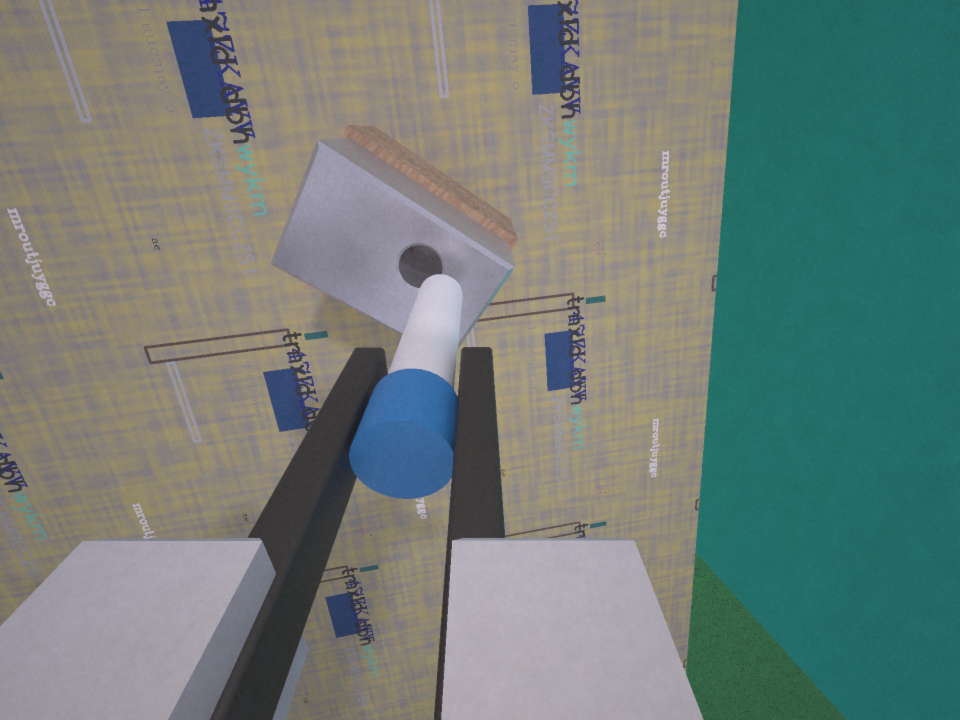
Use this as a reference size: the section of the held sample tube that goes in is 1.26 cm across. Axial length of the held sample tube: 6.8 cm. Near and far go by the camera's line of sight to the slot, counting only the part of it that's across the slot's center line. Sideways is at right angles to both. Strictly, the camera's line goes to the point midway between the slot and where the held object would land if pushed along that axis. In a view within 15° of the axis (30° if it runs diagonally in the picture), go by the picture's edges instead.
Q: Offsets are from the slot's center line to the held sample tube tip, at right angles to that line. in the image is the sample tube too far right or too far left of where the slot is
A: too far right

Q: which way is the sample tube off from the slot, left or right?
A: right

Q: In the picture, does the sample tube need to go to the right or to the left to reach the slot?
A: It needs to go to the left.

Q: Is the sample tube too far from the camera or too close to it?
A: Too far from the camera, by 1.4 mm.
